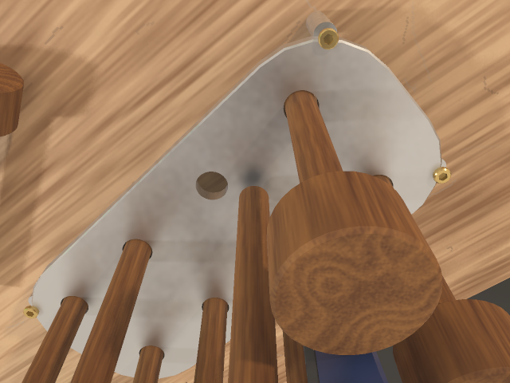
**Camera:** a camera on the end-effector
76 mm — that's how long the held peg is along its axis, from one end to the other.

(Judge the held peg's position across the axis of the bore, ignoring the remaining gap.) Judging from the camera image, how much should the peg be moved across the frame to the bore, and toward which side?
10 mm toward the left
